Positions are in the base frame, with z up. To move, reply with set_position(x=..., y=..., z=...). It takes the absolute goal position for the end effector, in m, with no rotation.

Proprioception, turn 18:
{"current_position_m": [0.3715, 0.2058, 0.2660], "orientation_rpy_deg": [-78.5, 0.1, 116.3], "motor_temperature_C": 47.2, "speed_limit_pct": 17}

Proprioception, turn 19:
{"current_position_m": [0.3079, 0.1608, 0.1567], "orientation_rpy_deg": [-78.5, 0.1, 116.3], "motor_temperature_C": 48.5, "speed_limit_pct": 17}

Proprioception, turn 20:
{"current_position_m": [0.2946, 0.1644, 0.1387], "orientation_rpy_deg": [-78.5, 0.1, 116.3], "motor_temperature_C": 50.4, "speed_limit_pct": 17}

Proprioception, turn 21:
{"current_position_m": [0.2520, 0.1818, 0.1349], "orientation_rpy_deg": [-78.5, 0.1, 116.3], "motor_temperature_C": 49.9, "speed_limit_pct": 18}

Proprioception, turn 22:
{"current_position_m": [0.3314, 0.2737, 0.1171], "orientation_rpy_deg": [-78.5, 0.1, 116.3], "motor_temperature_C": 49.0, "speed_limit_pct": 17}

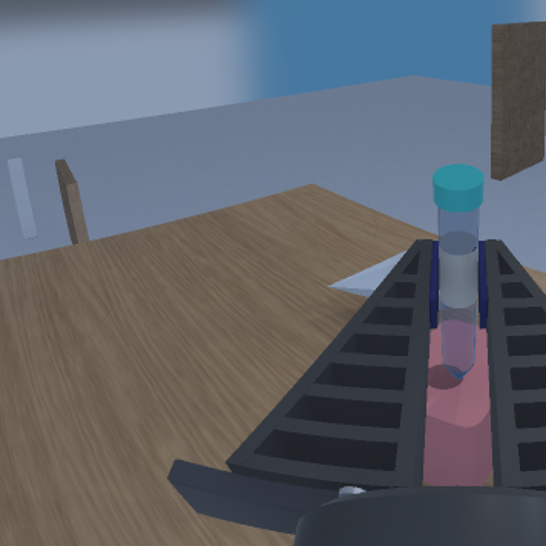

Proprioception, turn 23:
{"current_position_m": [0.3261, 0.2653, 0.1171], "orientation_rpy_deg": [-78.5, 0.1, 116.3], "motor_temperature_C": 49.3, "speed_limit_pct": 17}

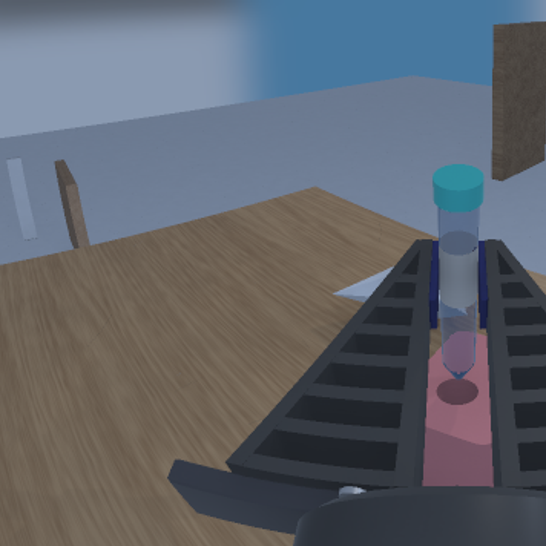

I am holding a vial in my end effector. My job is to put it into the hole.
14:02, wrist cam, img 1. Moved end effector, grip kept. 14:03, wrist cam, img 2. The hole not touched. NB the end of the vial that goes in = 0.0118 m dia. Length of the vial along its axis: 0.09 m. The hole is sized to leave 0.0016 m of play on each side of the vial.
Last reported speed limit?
17%
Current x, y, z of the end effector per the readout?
[0.3261, 0.2653, 0.1171]
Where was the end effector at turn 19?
[0.3079, 0.1608, 0.1567]
